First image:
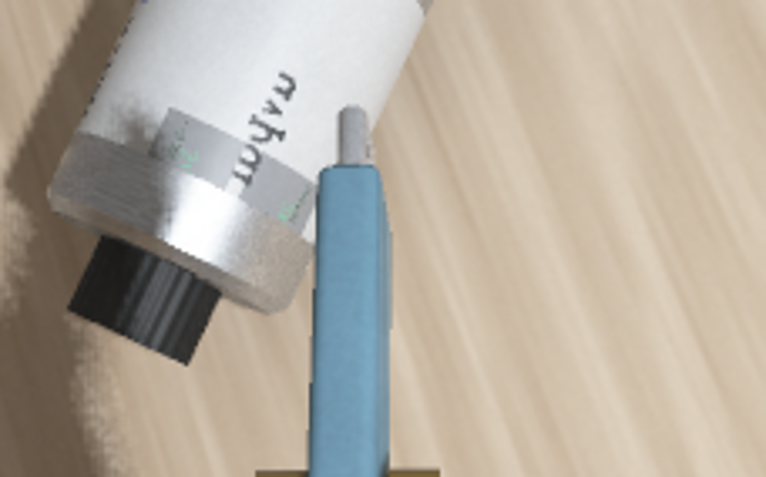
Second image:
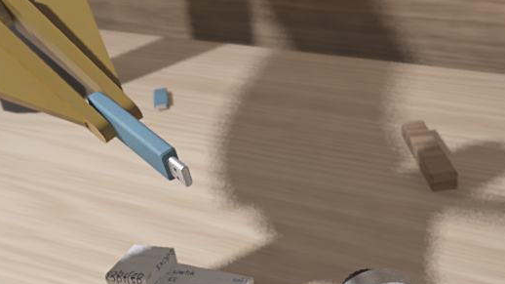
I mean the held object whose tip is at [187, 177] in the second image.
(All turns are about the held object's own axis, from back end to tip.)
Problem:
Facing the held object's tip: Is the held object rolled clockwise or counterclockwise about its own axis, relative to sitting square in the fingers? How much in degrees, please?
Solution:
Clockwise, 6°

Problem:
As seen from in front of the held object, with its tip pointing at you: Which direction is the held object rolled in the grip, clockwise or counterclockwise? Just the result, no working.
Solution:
Clockwise
